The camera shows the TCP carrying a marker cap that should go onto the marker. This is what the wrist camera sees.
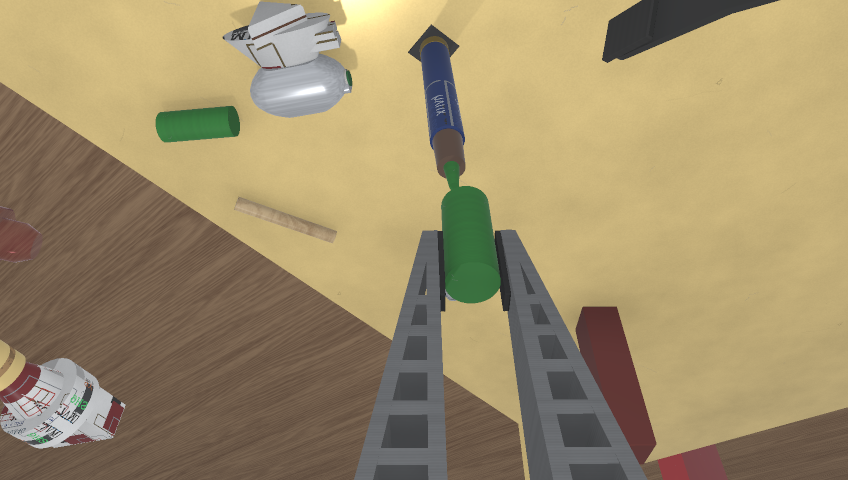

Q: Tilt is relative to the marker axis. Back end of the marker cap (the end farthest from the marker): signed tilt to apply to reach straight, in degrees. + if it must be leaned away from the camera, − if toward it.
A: 5°

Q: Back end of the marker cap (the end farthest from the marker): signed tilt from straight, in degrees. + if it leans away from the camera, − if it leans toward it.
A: -5°

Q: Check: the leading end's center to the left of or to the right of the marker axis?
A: right

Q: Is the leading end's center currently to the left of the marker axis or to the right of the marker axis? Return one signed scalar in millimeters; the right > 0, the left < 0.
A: 2.3
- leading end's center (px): [464, 205]
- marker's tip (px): [454, 186]
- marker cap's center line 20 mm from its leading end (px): [469, 248]
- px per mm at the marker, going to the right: 3.2
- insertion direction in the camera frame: [-0.05, -0.68, 0.73]
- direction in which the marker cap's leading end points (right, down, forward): [0.00, -0.62, 0.78]
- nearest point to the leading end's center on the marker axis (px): [456, 205]
